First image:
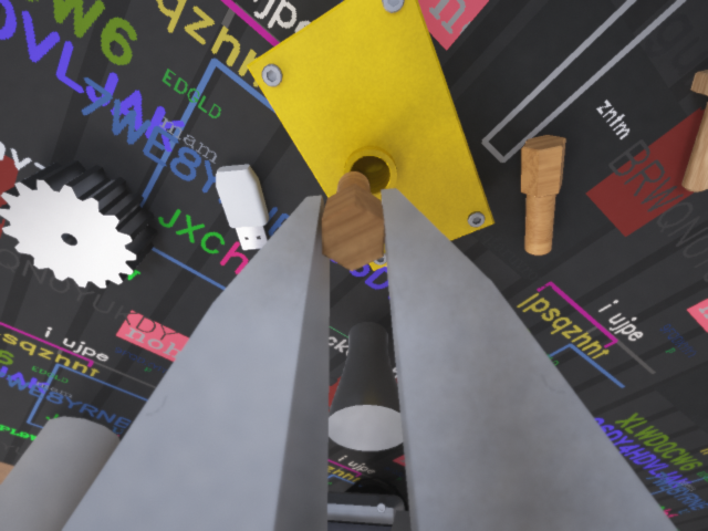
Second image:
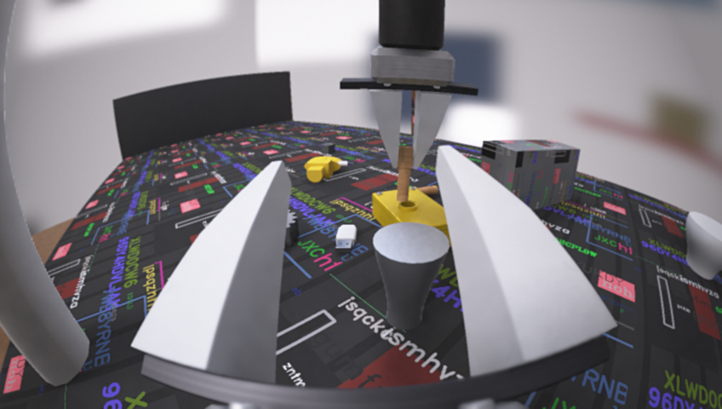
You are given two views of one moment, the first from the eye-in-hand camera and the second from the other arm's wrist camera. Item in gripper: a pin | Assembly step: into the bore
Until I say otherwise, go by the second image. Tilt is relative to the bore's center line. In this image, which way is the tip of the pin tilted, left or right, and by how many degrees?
Left, 2 degrees

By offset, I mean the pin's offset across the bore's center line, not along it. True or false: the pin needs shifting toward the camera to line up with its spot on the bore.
False

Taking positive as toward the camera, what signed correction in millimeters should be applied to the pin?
-2.2 mm

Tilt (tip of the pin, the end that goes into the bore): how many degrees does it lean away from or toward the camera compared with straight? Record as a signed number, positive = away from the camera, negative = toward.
-12°

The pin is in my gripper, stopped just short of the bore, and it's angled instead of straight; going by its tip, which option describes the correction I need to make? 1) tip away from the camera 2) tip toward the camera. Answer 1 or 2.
1
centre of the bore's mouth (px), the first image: x=370, y=176
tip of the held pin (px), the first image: x=353, y=187
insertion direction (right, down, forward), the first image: [0.03, -0.60, 0.80]
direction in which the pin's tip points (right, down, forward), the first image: [0.00, -0.42, 0.91]
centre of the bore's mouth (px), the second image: x=408, y=203
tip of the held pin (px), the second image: x=402, y=200
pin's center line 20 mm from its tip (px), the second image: x=403, y=177
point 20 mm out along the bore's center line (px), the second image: x=409, y=182
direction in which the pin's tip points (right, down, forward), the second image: [-0.04, 0.98, 0.22]
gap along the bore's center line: 4.0 mm
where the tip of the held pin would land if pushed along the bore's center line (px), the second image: x=402, y=204
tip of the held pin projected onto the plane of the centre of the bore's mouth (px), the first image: x=354, y=182

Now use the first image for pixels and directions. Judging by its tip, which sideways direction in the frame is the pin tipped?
Left

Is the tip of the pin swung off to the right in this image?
No.
